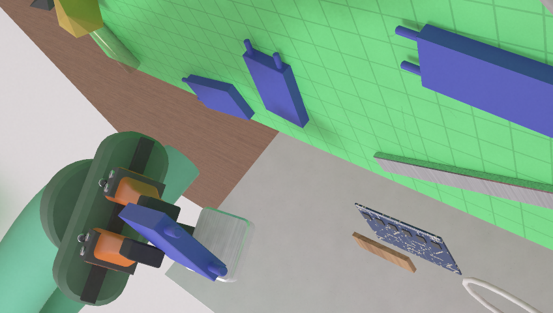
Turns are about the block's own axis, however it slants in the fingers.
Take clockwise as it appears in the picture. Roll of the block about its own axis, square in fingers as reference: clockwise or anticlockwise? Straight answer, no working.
Clockwise
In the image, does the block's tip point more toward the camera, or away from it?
Toward
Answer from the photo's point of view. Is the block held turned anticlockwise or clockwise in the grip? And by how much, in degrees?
Clockwise, 21 degrees
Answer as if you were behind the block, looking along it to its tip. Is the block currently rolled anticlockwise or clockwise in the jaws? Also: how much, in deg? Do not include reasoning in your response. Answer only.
Anticlockwise, 21 degrees
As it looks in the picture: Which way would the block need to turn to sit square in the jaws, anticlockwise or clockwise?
Anticlockwise
